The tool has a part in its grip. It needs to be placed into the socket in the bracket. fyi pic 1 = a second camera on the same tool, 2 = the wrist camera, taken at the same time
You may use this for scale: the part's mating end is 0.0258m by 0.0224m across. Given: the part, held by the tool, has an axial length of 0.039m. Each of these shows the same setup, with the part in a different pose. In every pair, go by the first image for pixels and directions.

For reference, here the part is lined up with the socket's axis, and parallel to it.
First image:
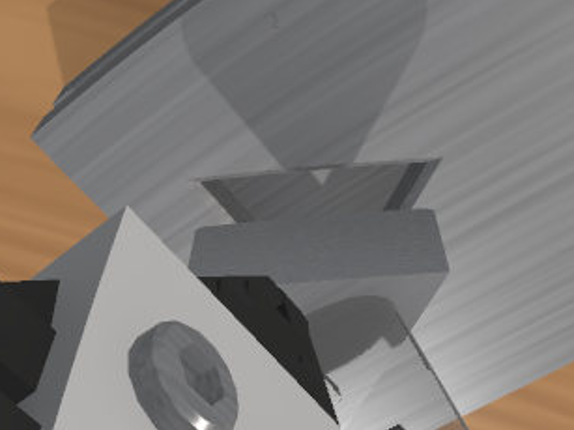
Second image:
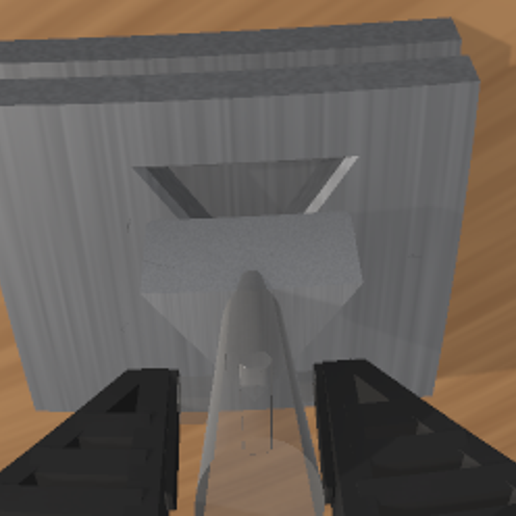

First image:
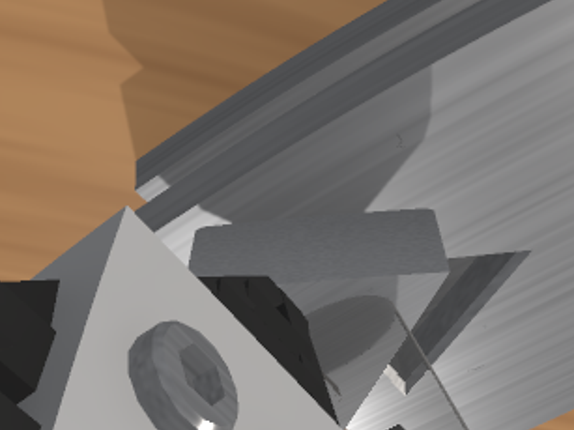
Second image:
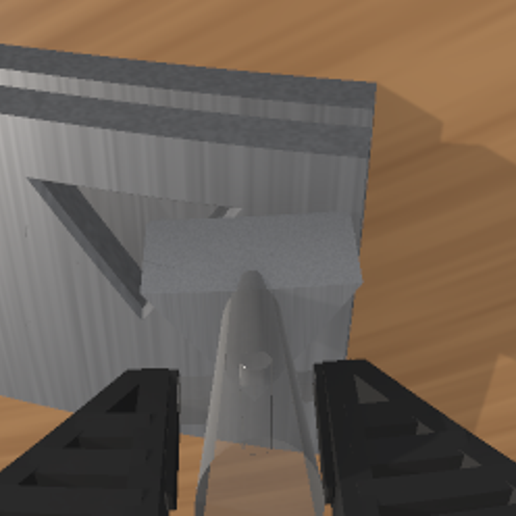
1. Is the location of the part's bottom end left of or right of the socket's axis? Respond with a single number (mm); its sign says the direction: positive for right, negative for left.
-9

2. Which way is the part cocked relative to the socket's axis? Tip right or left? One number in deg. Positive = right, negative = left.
+5

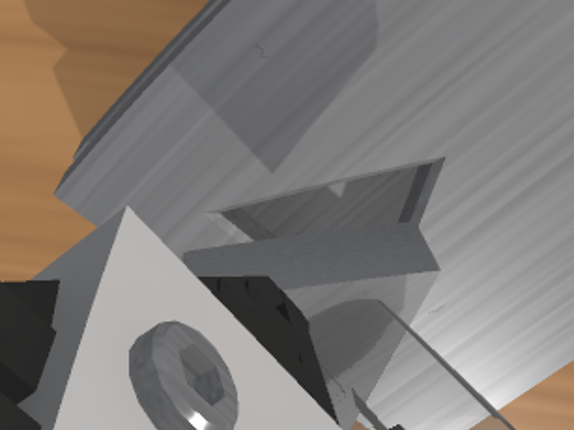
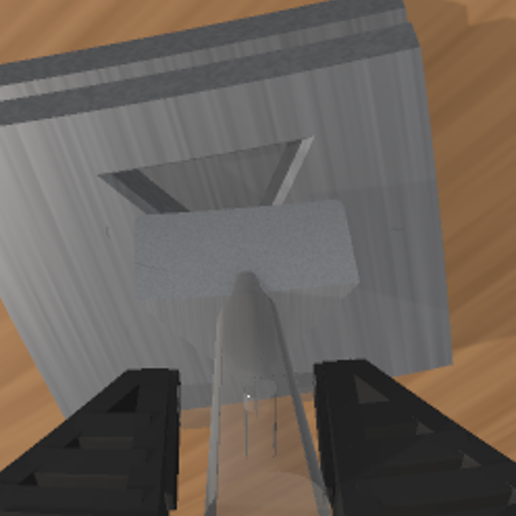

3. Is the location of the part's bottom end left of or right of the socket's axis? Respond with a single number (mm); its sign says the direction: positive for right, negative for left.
-4

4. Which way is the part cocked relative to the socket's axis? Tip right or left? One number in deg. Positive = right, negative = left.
-5
